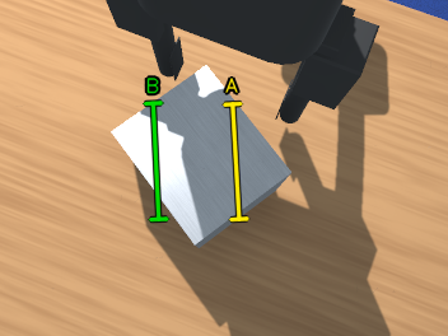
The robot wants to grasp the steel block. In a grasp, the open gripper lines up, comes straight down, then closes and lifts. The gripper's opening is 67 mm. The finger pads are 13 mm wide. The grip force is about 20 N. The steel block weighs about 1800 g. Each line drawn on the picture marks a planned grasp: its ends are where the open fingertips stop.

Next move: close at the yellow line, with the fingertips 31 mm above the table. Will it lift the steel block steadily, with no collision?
No.
